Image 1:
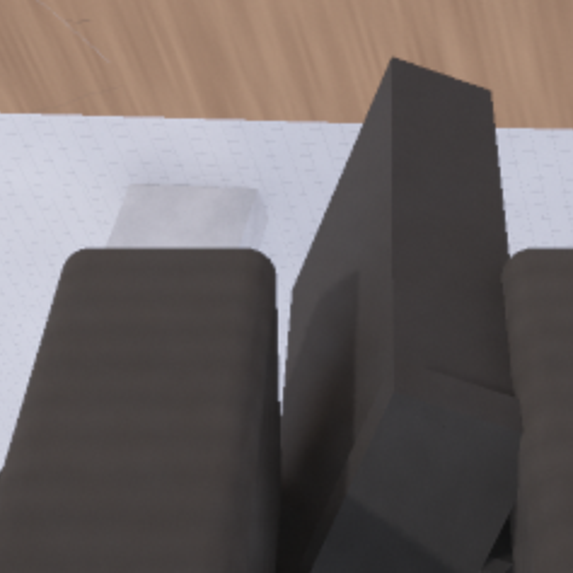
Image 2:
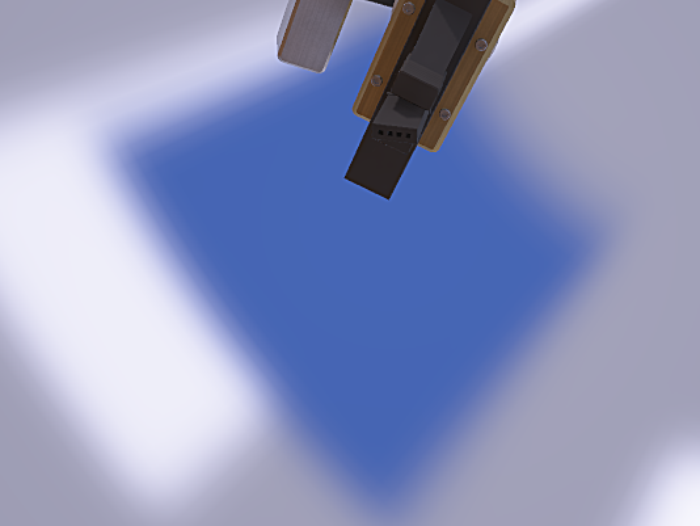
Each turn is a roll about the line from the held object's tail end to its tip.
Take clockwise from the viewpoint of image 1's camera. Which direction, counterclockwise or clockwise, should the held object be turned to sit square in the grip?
counterclockwise

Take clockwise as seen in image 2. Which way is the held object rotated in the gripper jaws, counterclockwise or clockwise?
counterclockwise

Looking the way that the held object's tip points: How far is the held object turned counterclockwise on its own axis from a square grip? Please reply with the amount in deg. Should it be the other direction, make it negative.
-21
